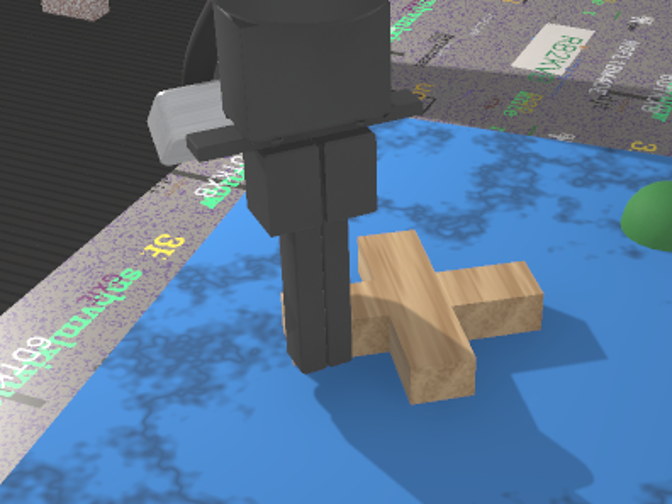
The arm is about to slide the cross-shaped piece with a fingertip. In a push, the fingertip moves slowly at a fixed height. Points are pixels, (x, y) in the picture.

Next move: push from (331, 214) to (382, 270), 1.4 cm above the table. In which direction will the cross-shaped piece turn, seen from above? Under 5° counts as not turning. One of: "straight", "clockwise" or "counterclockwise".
straight
